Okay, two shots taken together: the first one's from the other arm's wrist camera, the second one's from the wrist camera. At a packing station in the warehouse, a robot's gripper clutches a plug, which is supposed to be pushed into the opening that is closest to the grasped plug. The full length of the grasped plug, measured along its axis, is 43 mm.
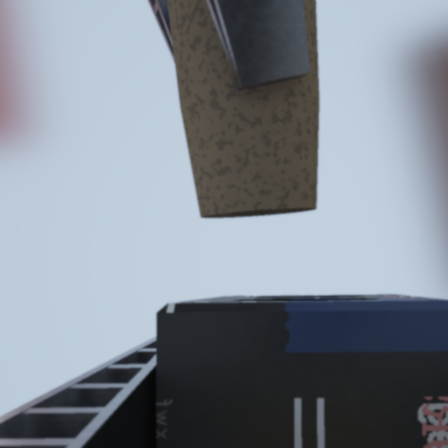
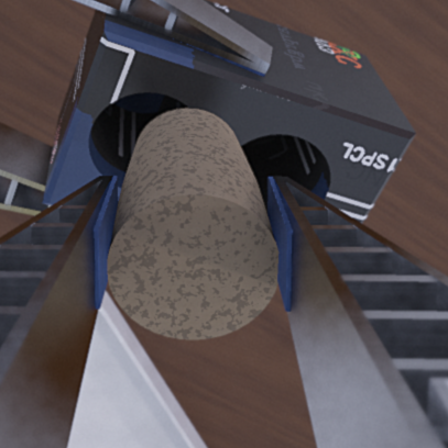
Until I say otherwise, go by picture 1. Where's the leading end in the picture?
(259, 213)
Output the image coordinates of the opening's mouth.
(306, 299)
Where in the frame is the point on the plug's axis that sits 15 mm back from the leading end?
(253, 137)
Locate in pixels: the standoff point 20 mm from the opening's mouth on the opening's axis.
(305, 194)
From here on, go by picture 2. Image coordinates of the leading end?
(187, 156)
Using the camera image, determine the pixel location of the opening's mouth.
(147, 144)
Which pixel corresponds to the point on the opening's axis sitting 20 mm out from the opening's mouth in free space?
(148, 190)
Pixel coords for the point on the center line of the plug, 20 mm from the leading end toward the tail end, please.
(189, 202)
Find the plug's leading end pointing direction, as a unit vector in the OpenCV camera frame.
[0.01, -0.40, 0.91]
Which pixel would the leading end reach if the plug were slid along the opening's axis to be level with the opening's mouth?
(183, 119)
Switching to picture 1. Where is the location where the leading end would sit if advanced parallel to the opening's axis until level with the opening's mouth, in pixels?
(259, 299)
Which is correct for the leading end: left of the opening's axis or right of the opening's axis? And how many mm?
left, 9.0 mm
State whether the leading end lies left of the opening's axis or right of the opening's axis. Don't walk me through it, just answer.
left
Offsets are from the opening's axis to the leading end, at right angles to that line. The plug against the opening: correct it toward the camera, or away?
toward the camera
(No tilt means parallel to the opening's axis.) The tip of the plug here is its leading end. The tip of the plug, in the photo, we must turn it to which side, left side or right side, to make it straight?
left
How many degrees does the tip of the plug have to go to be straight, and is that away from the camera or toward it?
3°, toward the camera
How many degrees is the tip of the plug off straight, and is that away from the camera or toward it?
3°, away from the camera
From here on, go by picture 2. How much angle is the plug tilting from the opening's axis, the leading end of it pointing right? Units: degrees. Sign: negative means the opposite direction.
2
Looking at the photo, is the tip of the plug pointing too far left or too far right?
It's pointing too far right.
